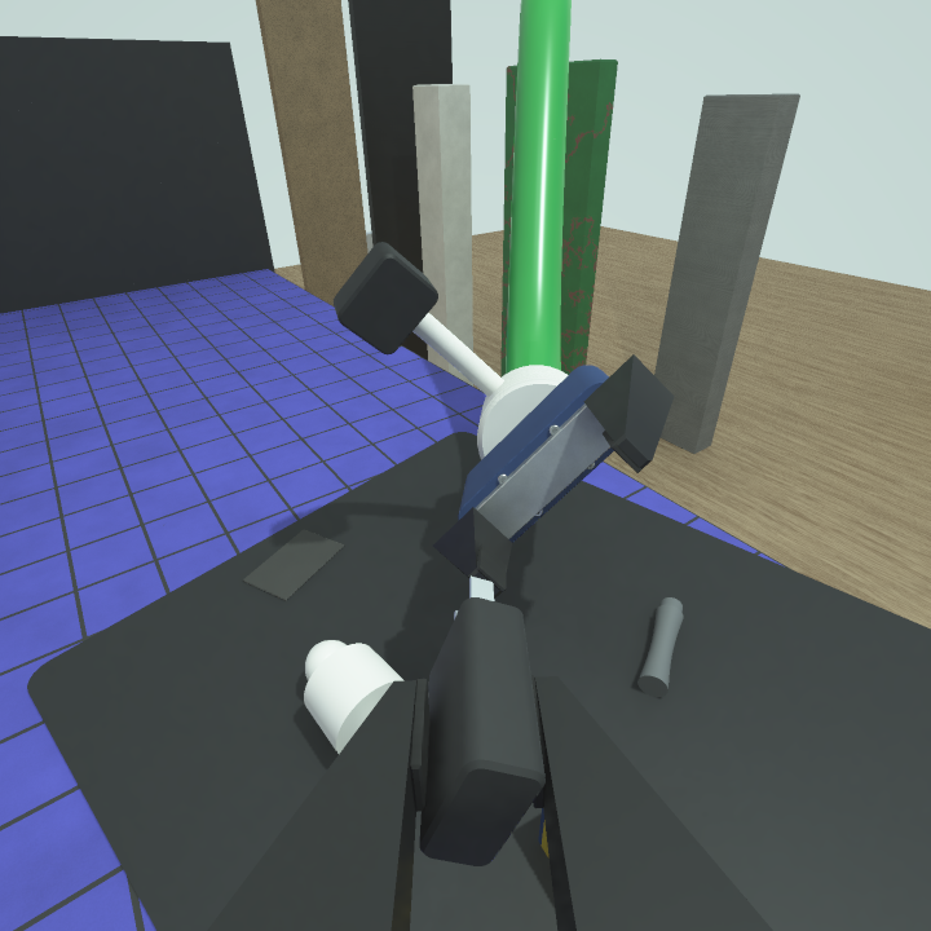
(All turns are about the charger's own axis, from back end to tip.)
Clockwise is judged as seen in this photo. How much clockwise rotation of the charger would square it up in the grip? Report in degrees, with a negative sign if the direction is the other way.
-21
